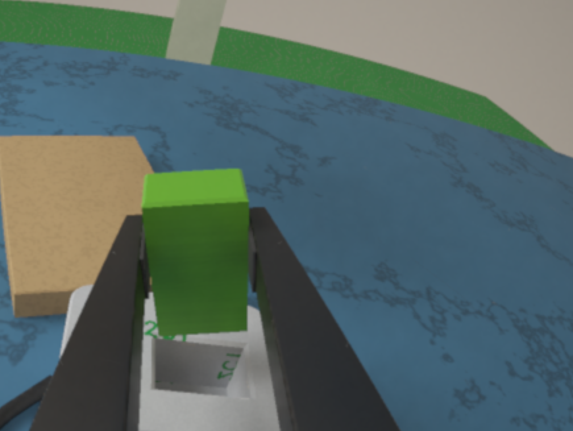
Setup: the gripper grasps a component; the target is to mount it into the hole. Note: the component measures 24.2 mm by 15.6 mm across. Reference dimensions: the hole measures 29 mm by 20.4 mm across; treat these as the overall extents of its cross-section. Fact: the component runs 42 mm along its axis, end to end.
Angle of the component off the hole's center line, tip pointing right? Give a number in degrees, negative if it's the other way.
15.3

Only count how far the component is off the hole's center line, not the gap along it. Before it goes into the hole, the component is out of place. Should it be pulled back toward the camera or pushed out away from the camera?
Pulled back

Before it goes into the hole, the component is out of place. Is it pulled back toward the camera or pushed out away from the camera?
Pushed out
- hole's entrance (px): (202, 365)
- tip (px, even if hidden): (201, 316)
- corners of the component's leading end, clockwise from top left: (162, 302), (239, 298), (244, 331), (162, 336)
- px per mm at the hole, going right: 3.3
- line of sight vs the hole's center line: 42.4°
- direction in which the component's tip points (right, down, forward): [0.04, 0.79, 0.62]
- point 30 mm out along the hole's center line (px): (228, 293)
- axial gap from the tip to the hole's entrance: 17.5 mm
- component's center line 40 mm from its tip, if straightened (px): (239, 198)
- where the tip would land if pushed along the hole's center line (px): (189, 356)
